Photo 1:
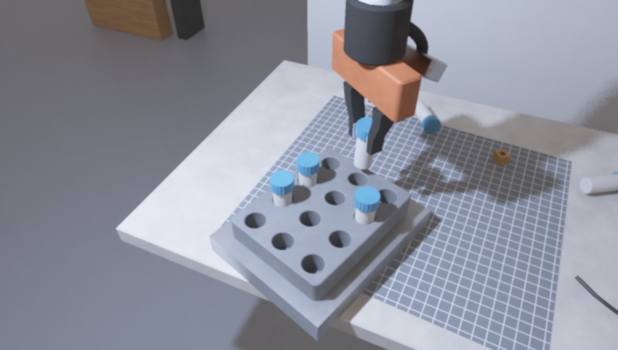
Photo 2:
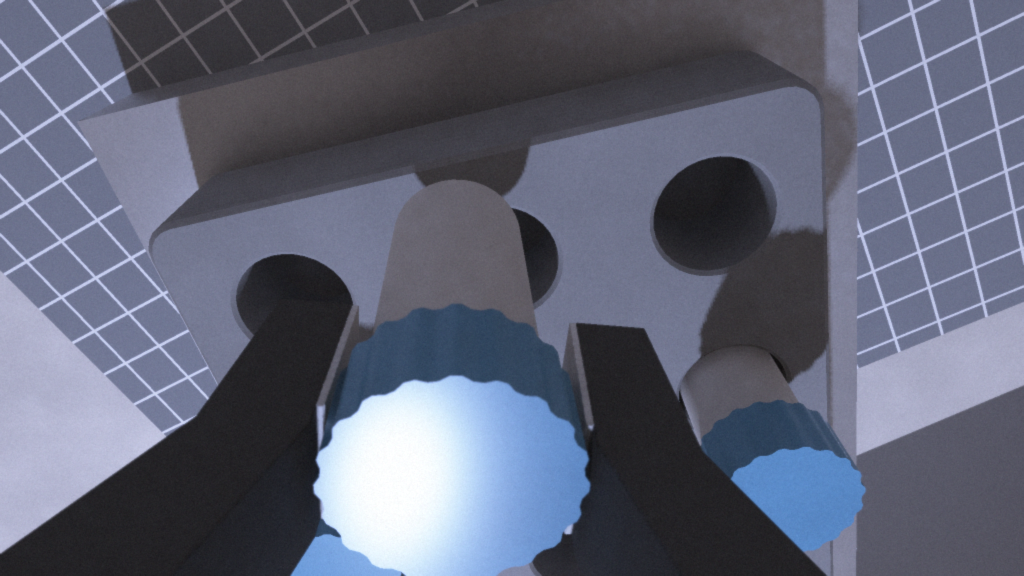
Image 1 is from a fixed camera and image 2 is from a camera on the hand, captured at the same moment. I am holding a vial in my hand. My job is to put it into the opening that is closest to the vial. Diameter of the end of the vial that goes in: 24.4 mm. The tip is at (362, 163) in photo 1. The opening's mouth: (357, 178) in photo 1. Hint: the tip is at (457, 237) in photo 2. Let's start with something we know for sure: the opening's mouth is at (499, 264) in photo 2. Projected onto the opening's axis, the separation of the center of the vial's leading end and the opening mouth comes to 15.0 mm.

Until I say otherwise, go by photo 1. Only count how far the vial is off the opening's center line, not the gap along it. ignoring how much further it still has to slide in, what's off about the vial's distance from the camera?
it's too far
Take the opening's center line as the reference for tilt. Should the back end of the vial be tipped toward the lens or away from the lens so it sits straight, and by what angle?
Away from the lens, 2.0°
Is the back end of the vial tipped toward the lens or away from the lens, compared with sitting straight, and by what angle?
Toward the lens, 2.0°
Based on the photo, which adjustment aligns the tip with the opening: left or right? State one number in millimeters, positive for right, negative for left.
-4.2
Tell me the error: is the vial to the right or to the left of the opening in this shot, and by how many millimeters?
To the right, 4.2 millimeters
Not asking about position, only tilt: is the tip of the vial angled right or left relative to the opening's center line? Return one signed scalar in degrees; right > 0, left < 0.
-1.7
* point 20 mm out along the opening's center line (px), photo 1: (359, 167)
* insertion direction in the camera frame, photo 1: [0.00, 0.73, 0.68]
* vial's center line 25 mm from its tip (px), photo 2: (456, 301)
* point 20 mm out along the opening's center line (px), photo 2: (498, 309)
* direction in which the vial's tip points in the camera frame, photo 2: [-0.06, -0.48, 0.88]
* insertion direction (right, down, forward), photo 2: [-0.02, -0.48, 0.88]
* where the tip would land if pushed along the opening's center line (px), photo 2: (461, 208)
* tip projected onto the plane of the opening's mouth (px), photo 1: (361, 171)
